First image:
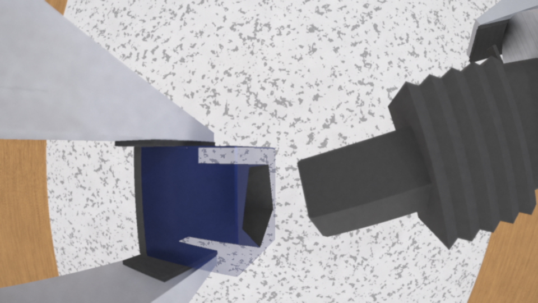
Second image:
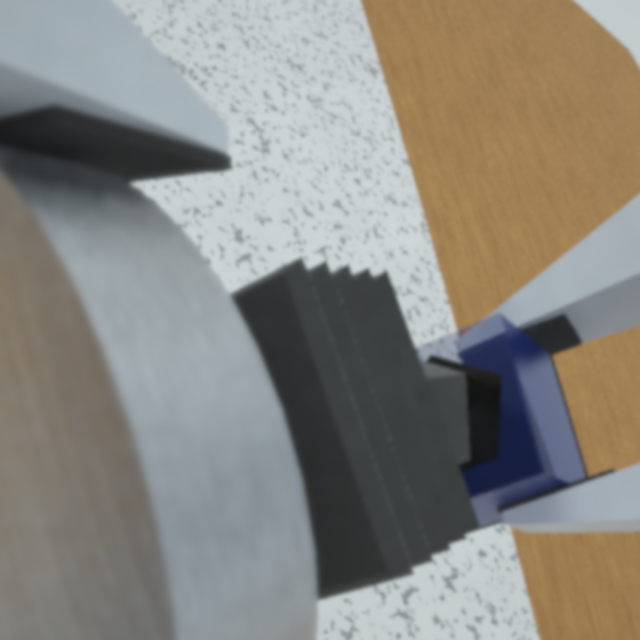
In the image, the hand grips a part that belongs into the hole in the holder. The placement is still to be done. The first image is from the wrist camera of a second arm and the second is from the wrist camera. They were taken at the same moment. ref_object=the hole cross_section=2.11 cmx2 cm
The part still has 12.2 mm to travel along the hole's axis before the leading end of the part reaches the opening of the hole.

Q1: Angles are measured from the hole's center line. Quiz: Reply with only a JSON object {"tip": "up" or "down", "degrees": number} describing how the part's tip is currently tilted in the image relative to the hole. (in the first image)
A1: {"tip": "down", "degrees": 17}
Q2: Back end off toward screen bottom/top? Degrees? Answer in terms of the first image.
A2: Toward screen top, 17°
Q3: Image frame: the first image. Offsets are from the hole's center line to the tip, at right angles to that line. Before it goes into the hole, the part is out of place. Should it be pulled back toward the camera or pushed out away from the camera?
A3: Pushed out
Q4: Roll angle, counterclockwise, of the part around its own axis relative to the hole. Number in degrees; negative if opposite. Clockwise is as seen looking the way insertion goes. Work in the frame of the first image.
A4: 0
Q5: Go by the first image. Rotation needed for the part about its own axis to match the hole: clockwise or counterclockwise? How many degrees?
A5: 0°
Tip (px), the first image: [311, 195]
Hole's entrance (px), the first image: [259, 203]
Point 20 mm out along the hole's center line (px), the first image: [346, 207]
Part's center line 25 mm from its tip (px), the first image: [419, 163]
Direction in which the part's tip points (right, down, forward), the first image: [-0.91, 0.29, 0.28]
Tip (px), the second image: [415, 417]
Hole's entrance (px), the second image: [446, 418]
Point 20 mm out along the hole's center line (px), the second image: [384, 390]
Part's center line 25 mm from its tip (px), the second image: [332, 437]
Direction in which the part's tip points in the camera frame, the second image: [0.42, 0.00, 0.91]
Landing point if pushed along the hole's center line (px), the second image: [451, 432]
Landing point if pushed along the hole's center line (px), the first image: [259, 193]
